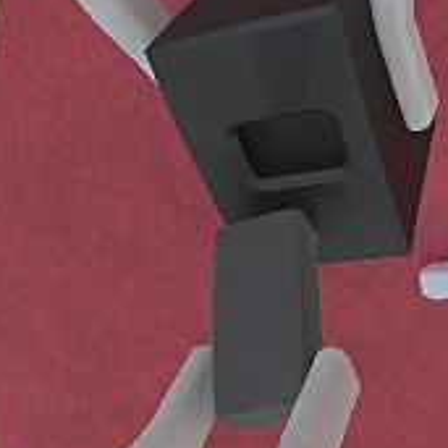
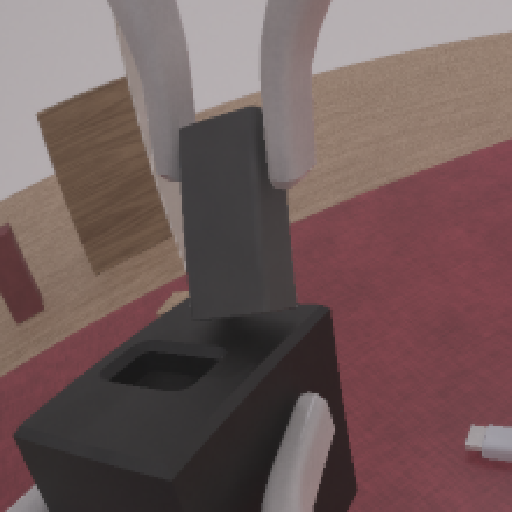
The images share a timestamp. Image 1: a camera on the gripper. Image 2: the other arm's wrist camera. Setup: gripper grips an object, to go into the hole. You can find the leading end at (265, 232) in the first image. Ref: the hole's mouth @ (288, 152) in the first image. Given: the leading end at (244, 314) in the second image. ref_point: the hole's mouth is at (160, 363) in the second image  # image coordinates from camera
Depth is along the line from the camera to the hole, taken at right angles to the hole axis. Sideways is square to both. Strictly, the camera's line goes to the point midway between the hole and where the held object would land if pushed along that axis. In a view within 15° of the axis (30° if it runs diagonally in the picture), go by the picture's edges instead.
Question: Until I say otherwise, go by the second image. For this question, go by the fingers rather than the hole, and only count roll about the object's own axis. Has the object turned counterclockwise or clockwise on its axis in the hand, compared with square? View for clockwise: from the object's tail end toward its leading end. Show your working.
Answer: Across its leading end, its midline runs from (207, 318) to (285, 309)
Square in the fingers, that would run from (205, 319) to (286, 309)
So it's rolled about 4° clockwise
Final answer: Clockwise
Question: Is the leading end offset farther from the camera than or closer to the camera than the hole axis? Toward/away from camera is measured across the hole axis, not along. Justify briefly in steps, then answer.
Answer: The second image: leading end at (244, 314), hole at (160, 363)
The first image: leading end at (265, 232), hole at (288, 152)
Let g be the gap along the axis, d the offset away from the second image's camera, and s the offset to the right in the second image
s ≈ 15.5 mm
In the second image it looks 3.9 mm out along the axis: 0.91 g + 0.41 d - 0.04 s = 3.9
In the first image it looks 1.9 mm across the axis (right is positive): 0.98 d - 0.17 s = 1.9
Solving: g = 2.9 mm, d = 4.6 mm
Final answer: Farther
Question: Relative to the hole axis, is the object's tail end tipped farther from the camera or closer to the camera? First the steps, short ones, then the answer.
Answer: If it were straight, the object would be seen about 68° from end-on
It's seen about 88° from end-on
Its tail end leans 88 - 68 = 20° farther from the camera, so its leading end points closer to the camera
Final answer: Farther
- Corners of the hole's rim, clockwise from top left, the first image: (229, 132), (327, 115), (347, 172), (253, 186)
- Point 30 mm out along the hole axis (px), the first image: (230, 294)
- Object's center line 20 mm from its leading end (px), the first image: (267, 339)
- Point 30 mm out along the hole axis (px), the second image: (121, 172)
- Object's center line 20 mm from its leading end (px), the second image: (233, 194)
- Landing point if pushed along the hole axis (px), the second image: (247, 329)
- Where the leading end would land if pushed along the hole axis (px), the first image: (269, 221)
